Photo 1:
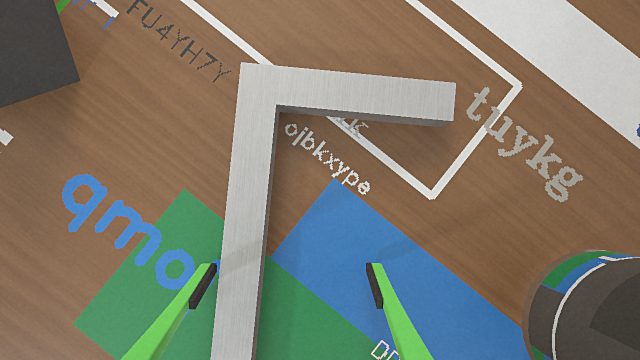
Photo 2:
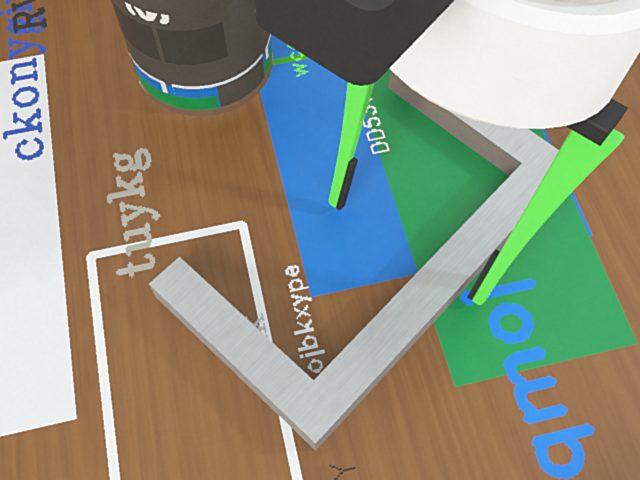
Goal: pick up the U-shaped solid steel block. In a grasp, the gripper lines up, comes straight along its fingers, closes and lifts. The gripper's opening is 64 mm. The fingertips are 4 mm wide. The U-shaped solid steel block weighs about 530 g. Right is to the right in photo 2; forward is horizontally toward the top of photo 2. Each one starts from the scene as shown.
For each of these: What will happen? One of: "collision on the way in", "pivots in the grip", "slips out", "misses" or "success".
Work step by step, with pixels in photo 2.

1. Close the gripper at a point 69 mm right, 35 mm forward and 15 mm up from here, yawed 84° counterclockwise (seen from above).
Open fingertips: (521, 208) and (610, 114)
Their height above the table: 20 mm
Way in: clear.
Between the pads: nothing. They close 6 mm short of it.
Answer: misses

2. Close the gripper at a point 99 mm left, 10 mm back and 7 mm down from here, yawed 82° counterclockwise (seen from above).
Open fingertips: (103, 330) and (224, 232)
Their height above the table: -3 mm
Way in: a finger hits the table at (94, 327).
Answer: collision on the way in

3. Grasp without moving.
Open fingertips: (342, 208) and (468, 294)
Their height above the table: 4 mm
Way in: clear.
The fingers overlap it by 10 mm from their tips.
Width at the pads: 16 mm
Once gripped, the pads press on it head-on.
Weight: about 530 g
Center of mass: (398, 250)
The pads can hold that.
Answer: success
